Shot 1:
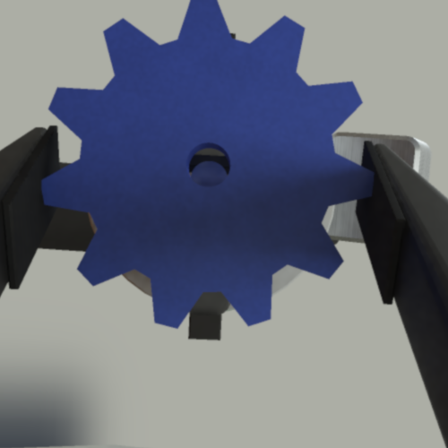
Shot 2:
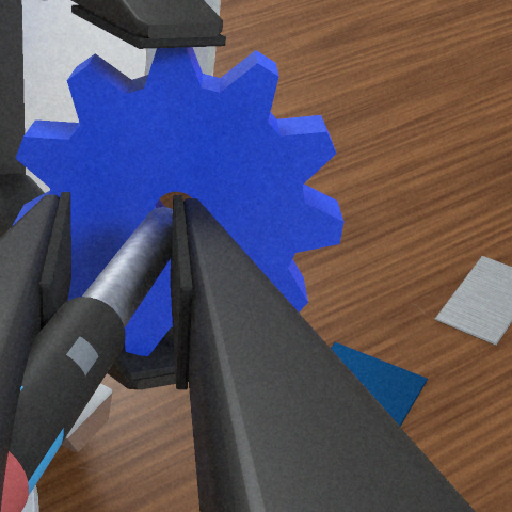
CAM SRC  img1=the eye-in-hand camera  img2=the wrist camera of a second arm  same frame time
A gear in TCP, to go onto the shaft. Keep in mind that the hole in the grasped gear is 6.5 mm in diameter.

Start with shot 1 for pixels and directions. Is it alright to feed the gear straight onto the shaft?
No. Swing the gear's back end 11 degrees toward the top of the picture, pivoting on its leading end. Then push it straight on.
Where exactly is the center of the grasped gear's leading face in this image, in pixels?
(209, 168)
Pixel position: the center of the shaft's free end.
(209, 178)
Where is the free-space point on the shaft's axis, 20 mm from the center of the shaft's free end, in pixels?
(209, 144)
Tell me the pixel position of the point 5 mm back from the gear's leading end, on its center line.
(208, 166)
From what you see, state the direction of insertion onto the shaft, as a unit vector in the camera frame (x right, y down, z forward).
[-0.06, 0.16, 0.98]
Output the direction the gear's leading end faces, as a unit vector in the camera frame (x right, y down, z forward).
[-0.04, -0.03, 1.00]
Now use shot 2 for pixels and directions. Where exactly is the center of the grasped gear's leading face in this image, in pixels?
(176, 212)
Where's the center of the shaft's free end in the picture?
(164, 227)
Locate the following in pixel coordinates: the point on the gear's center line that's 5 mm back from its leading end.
(177, 201)
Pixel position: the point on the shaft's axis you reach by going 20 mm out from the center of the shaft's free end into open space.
(196, 184)
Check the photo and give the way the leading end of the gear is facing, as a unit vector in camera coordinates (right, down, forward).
[-0.05, 0.41, -0.91]
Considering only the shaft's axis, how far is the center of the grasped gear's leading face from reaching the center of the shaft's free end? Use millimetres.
6.5 mm
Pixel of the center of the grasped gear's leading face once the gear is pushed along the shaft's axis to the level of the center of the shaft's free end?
(165, 227)
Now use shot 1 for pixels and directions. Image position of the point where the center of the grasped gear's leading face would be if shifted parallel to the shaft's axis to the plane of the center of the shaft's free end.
(209, 178)
